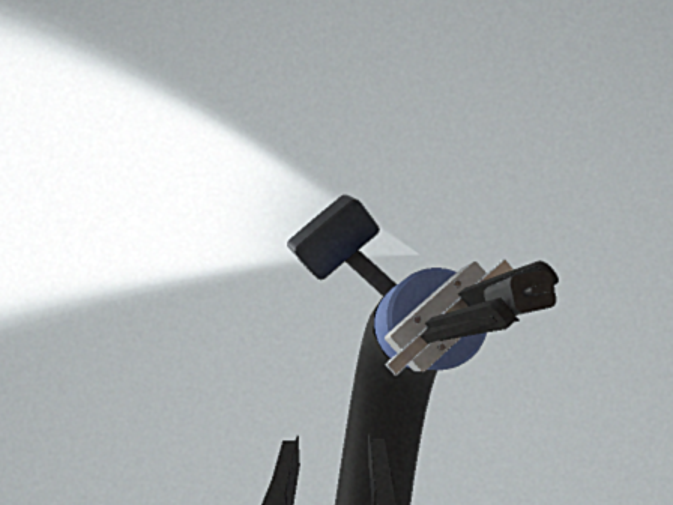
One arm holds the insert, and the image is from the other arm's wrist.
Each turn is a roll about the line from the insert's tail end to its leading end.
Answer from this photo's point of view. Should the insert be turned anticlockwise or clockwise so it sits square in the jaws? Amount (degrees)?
Anticlockwise, 29 degrees

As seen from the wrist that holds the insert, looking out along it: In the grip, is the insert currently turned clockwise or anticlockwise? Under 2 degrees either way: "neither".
Anticlockwise

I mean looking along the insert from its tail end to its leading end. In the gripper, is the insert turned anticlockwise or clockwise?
Anticlockwise

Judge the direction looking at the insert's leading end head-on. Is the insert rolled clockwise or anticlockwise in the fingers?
Clockwise
